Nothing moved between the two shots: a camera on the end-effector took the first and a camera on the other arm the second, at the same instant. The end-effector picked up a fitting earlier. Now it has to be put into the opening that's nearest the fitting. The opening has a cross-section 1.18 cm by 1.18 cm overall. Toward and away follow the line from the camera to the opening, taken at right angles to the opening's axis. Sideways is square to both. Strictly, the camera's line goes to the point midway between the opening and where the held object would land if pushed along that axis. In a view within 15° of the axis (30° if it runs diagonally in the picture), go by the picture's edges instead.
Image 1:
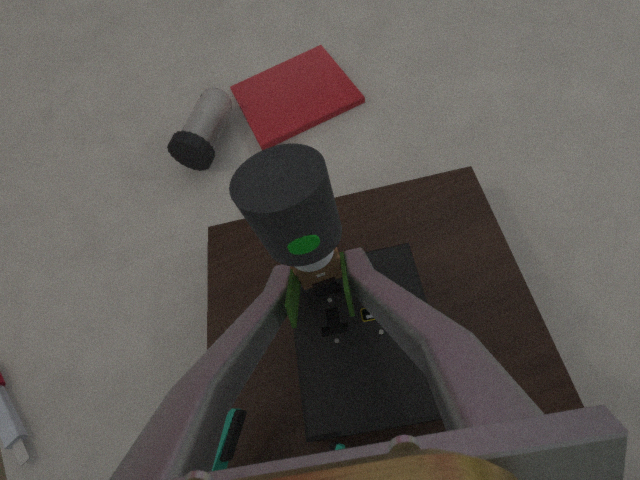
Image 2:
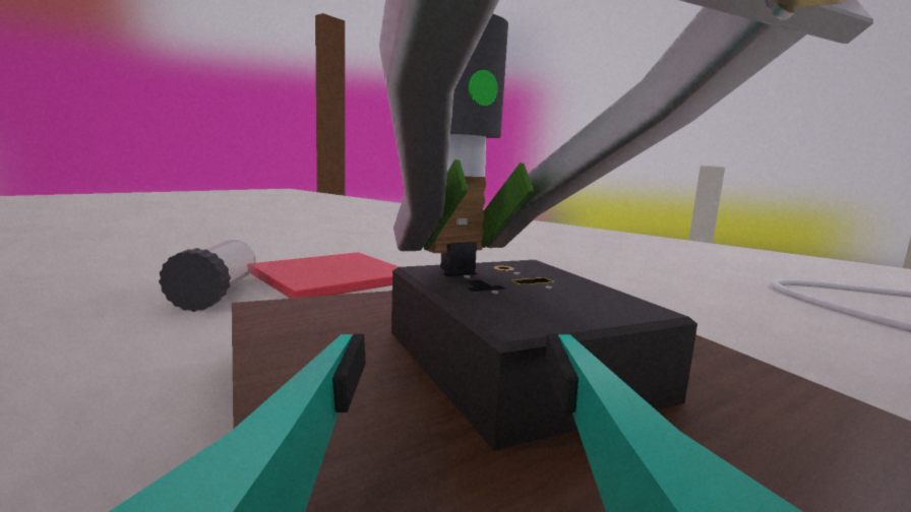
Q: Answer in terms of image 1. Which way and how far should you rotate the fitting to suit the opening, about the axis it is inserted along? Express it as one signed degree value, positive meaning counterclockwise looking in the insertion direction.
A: -8°
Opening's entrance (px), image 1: [326, 282]
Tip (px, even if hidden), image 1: [325, 282]
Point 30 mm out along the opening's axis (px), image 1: [314, 254]
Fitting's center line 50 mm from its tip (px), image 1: [301, 229]
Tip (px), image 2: [453, 270]
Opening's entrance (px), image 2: [455, 271]
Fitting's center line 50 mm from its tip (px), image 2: [461, 119]
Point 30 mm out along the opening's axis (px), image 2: [460, 182]
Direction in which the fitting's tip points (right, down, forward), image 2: [-0.05, 0.98, 0.20]
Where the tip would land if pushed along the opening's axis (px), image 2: [453, 271]
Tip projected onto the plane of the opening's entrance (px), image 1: [325, 282]
